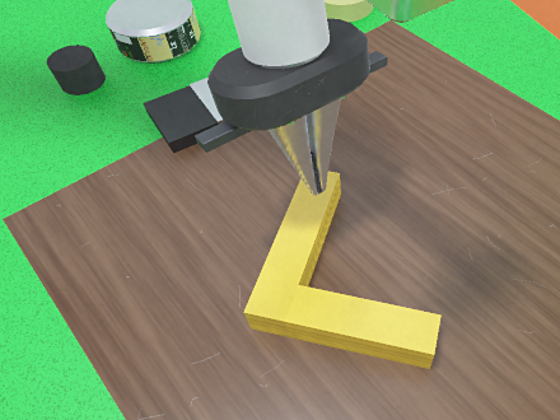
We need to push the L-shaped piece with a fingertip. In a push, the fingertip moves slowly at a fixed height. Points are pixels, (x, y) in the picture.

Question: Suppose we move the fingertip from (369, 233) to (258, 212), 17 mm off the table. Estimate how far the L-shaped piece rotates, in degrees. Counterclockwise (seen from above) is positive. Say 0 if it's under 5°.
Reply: 34
